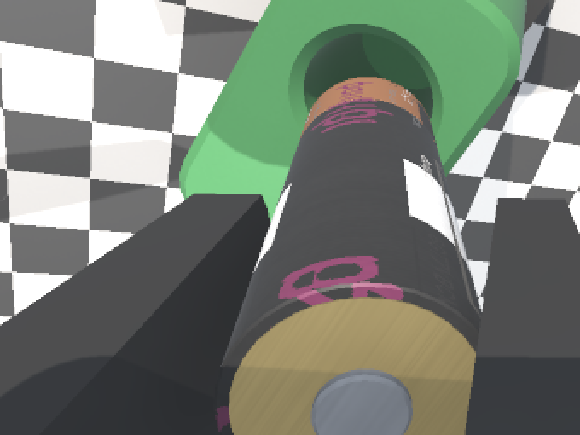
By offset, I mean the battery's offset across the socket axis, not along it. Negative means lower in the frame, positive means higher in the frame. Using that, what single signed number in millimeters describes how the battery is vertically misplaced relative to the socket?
-3.7 mm
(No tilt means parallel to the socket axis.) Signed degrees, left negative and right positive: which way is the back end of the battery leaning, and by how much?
+13°
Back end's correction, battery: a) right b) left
b
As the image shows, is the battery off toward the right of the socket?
Yes
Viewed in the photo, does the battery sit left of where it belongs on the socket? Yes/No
No
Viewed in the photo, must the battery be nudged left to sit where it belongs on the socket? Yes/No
Yes
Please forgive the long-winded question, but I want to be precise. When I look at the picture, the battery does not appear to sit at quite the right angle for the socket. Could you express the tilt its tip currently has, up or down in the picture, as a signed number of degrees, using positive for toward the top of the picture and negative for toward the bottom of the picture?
-3°
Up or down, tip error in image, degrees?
Down 3°
